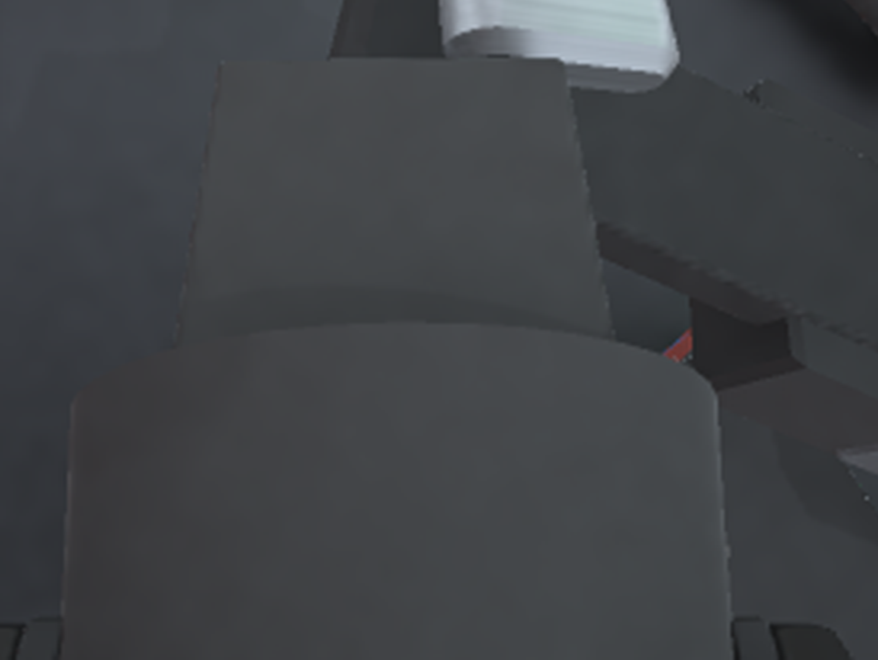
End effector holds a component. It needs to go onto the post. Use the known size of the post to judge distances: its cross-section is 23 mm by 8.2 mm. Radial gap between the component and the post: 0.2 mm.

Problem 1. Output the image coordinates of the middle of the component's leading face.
(391, 103)
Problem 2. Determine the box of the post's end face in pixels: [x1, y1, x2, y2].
[465, 55, 664, 91]
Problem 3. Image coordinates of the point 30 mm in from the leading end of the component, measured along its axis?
(396, 584)
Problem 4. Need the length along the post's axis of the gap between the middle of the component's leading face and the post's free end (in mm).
2.5 mm
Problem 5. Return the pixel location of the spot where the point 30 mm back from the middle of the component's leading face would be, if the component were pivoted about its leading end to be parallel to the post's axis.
(413, 596)
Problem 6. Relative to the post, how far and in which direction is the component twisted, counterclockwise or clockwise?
It's twisted 21.5° counterclockwise.
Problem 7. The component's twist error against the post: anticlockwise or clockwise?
The twist error is anticlockwise.
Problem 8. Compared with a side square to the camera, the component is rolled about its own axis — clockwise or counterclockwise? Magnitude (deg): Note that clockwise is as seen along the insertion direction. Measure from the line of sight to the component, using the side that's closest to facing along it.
clockwise, 0.2°
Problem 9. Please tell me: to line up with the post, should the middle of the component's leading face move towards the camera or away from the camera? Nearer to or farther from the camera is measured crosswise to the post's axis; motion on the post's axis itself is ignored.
away
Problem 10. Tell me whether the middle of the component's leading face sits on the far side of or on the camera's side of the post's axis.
camera's side
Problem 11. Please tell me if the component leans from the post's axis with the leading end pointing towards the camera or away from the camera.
away
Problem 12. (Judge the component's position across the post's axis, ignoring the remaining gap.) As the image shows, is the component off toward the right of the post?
No
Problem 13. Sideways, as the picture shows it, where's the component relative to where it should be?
Too far left
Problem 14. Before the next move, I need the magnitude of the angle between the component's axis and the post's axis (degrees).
11.9°
